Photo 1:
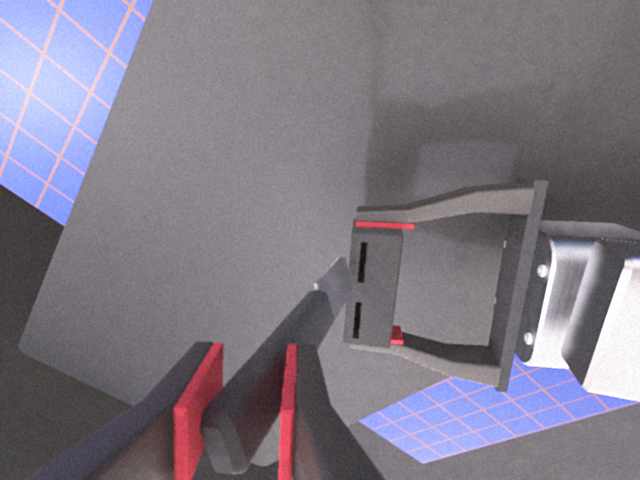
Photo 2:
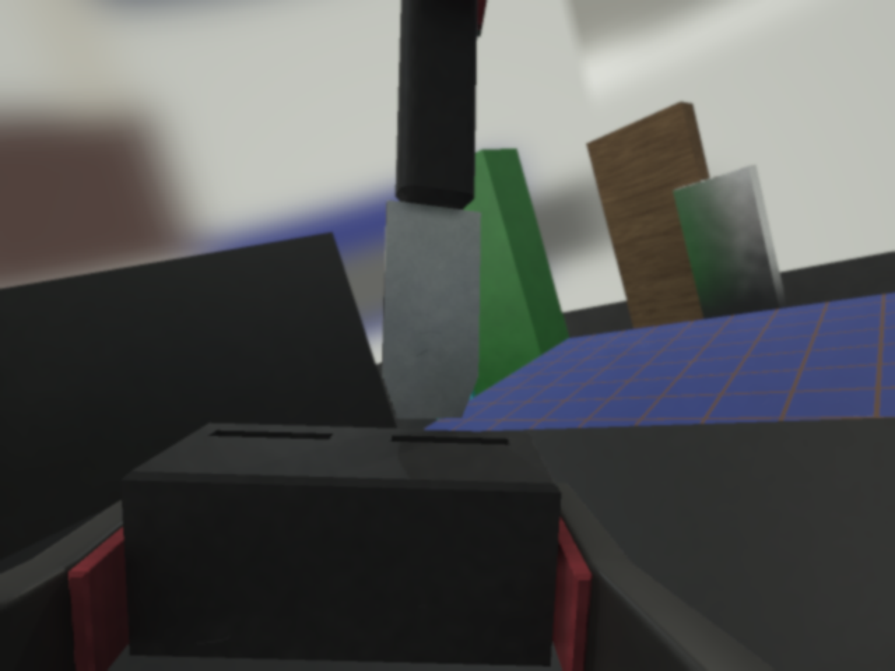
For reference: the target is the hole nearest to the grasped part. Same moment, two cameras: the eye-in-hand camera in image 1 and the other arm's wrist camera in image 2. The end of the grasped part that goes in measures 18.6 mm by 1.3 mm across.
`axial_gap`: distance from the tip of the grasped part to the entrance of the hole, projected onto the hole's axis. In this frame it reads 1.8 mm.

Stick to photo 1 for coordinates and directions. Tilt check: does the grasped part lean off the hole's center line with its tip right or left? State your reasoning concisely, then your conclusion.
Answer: Tip at (348, 270)
50 mm back along its center line: (312, 319)
If it were straight, that would be at (340, 322)
The difference has a component of 28.5 px left
At about 2.92 px/mm, that's 28.5 / 2.92 = 9.8 mm
Its back end leans asin(9.8 / 50) = 11° that way, so its tip points right
Answer: right
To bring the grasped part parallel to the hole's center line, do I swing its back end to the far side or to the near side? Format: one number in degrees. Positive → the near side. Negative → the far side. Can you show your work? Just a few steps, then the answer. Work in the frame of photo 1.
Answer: Tip at (348, 270)
50 mm back along its center line: (312, 319)
If it were straight, that would be at (340, 322)
The difference has a component of 1.5 px to the far side
At about 2.61 px/mm, that's 1.5 / 2.61 = 0.6 mm
Its back end leans asin(0.6 / 50) = 1° that way, so its tip points to the near side
Answer: 1
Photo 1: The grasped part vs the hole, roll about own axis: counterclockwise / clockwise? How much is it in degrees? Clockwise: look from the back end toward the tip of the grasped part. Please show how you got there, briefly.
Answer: Across its tip, its midline runs from (345, 258) to (351, 282)
Matched to the hole, that would run from (349, 258) to (347, 282)
So it's rolled about 18° counterclockwise
Answer: 18° counterclockwise
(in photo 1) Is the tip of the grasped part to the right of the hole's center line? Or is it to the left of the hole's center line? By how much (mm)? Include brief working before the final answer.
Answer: Tip at (348, 270), hole at (362, 262)
Gap along the axis ≈ 1.8 mm
Pushed straight in, it lands at (348, 268)
Its miss has a component of 13.6 px left
Scale that way ≈ 2.1 px/mm
Offset = 13.6 / 2.1 = 6.5 mm
Answer: 6.5 mm left
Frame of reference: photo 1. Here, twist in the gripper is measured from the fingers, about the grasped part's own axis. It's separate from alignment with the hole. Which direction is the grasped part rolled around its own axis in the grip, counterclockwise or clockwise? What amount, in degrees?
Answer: 18° counterclockwise
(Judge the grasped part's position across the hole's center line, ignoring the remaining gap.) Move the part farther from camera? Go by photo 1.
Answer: No
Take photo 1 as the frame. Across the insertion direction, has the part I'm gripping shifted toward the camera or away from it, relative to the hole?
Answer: It has shifted away from the camera.
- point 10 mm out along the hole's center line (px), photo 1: (362, 270)
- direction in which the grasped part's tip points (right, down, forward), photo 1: [0.32, -0.26, 0.91]
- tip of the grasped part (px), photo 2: (430, 418)
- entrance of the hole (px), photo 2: (450, 440)
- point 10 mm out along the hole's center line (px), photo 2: (452, 383)
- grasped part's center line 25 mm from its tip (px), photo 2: (433, 285)
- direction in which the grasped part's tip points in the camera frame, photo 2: [-0.02, 1.00, -0.08]
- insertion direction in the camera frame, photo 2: [-0.03, 0.99, 0.12]
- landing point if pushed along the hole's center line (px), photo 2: (429, 427)
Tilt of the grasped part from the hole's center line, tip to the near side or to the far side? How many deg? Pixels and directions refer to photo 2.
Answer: 11° to the near side
